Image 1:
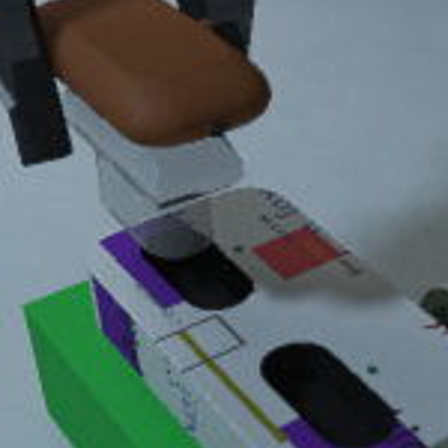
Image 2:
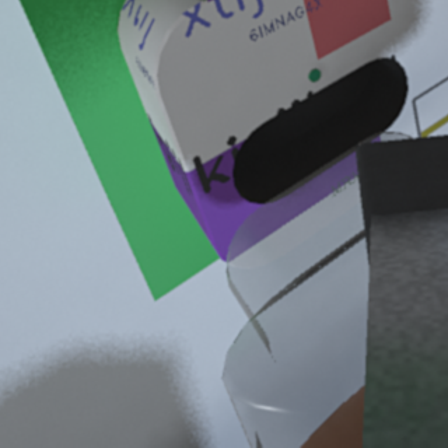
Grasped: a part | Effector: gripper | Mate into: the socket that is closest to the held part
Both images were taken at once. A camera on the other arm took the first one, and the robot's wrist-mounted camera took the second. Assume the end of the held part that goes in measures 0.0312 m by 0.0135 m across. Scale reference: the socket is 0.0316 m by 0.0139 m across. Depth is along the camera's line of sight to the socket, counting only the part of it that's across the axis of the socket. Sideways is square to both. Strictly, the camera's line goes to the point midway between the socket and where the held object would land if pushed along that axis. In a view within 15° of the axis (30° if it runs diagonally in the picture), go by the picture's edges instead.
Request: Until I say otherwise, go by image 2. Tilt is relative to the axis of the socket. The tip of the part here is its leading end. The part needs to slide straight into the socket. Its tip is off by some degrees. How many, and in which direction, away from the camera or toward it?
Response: 2 degrees, away from the camera.
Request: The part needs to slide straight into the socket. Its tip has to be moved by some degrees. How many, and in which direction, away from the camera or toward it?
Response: 2 degrees, toward the camera.
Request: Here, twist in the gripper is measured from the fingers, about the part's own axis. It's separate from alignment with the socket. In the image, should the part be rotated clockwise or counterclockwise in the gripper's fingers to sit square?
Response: clockwise
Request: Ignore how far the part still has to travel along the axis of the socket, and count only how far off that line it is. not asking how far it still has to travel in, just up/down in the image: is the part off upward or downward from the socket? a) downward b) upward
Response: a
